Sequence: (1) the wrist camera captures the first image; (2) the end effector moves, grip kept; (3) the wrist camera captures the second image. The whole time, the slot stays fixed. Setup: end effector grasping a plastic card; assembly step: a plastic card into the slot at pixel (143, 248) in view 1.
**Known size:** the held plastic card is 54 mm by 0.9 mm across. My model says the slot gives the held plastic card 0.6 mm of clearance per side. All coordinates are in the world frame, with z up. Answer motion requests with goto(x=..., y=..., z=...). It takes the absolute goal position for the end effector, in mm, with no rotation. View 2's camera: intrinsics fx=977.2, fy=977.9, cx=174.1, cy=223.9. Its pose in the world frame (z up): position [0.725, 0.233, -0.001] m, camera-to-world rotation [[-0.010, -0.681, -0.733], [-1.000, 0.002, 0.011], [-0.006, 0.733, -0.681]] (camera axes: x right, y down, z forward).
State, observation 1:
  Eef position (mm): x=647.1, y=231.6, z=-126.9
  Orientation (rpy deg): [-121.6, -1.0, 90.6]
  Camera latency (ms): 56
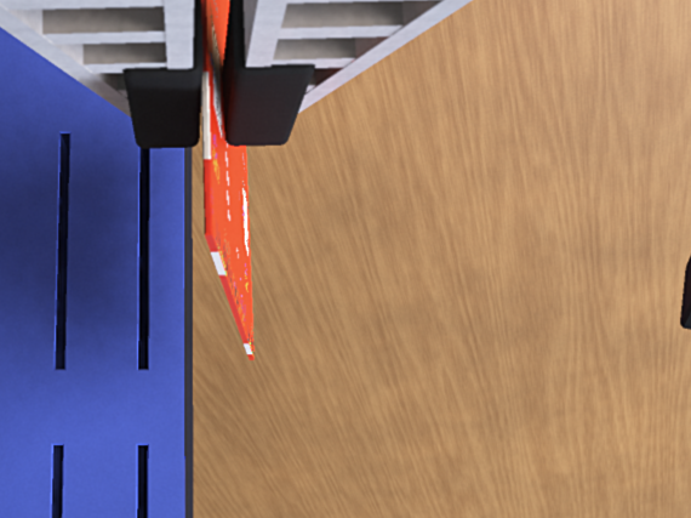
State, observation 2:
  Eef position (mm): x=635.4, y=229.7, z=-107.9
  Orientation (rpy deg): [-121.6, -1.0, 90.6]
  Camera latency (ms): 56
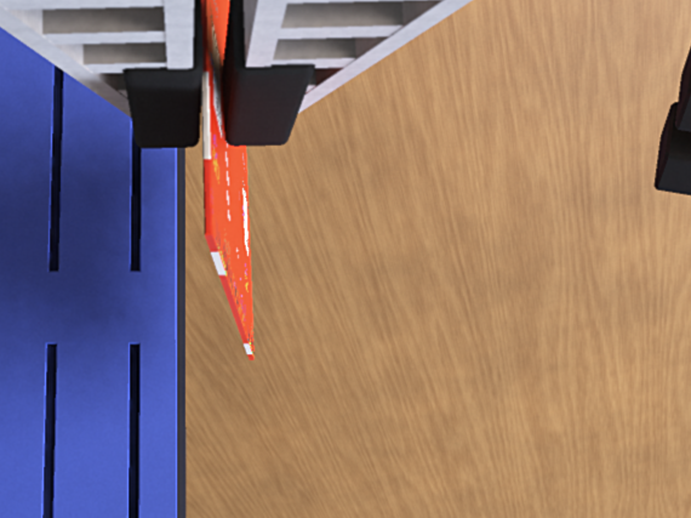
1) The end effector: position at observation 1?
x=647.1, y=231.6, z=-126.9
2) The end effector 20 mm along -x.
goto(x=615.4, y=229.7, z=-107.9)
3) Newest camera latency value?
56 ms
